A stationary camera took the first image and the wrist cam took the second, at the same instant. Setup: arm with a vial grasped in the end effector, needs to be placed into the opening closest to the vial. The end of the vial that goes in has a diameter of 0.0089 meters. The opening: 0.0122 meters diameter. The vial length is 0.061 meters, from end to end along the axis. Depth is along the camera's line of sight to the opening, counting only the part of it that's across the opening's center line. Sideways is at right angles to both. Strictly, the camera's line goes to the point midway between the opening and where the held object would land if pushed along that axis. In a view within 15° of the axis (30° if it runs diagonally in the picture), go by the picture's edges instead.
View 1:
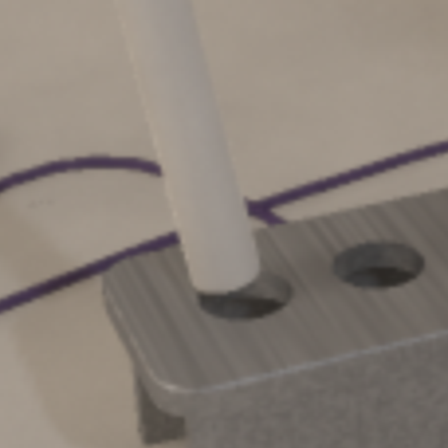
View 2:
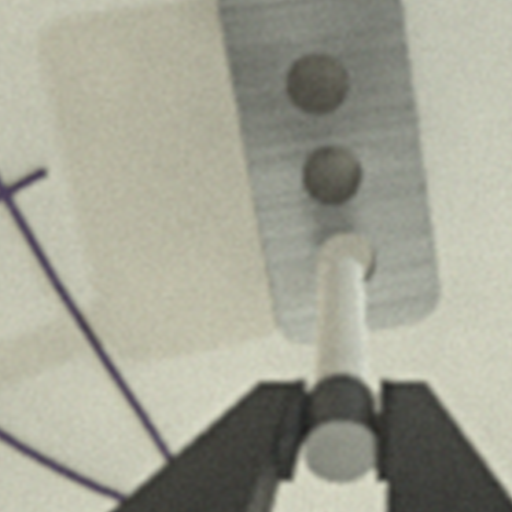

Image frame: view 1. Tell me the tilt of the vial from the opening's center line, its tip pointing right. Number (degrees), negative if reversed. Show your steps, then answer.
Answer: Tip at [227, 278]
30 mm back along its center line: [170, 60]
If it were straight, that would be at [210, 64]
The difference has a component of 40.3 px left
At about 8.27 px/mm, that's 40.3 / 8.27 = 4.9 mm
Its tail end leans asin(4.9 / 30) = 9° that way, so its tip points right
Answer: 9
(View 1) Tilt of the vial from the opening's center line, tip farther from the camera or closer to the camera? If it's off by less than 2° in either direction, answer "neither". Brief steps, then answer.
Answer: If it were straight, the vial would be seen about 59° from end-on
It's seen about 66° from end-on
Its tail end leans 66 - 59 = 7° farther from the camera, so its tip points closer to the camera
Answer: closer
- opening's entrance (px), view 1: [245, 294]
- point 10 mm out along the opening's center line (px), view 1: [239, 226]
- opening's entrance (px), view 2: [346, 261]
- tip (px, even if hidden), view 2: [340, 273]
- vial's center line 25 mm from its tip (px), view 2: [340, 333]
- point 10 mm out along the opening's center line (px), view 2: [353, 275]
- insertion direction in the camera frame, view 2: [-0.21, -0.26, 0.94]
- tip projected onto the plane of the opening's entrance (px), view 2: [339, 271]
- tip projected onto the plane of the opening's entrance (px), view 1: [228, 291]
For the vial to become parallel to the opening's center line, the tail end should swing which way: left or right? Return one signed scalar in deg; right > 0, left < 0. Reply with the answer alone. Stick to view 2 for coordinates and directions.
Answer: 10
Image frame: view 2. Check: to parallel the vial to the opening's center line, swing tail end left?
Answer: no
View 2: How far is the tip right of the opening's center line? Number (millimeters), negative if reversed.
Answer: -2.1
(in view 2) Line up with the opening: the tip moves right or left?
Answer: right
